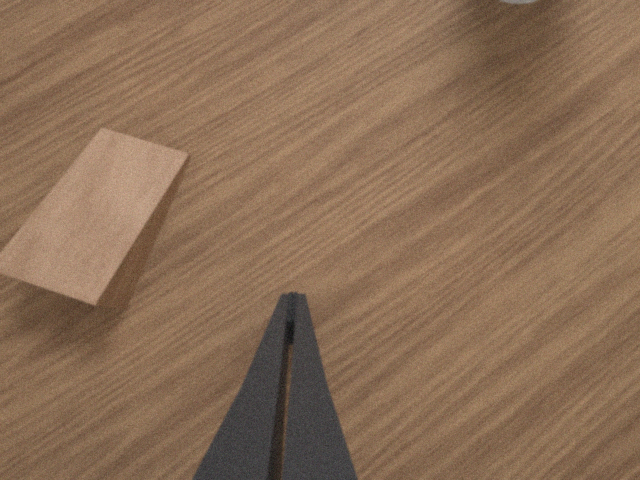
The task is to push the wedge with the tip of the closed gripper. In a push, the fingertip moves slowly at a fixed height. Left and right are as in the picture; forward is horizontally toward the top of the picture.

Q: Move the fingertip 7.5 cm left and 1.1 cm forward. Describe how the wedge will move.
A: It slides, and turns clockwise by about 25° (seen from above).
